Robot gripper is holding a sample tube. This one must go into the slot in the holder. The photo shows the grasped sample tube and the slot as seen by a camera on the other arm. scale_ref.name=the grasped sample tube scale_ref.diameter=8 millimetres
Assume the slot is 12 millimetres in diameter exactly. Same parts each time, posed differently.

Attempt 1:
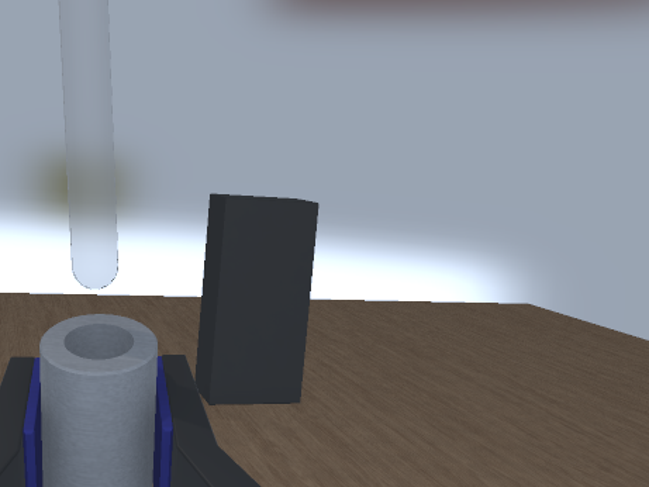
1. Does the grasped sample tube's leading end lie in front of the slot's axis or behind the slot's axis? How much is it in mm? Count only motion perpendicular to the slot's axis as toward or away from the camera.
Behind, 3.8 mm

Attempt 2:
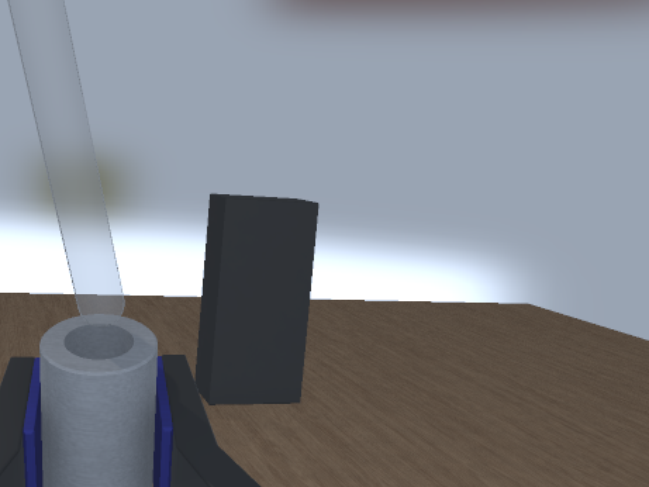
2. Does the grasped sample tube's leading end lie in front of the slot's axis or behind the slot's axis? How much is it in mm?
Behind, 1.9 mm
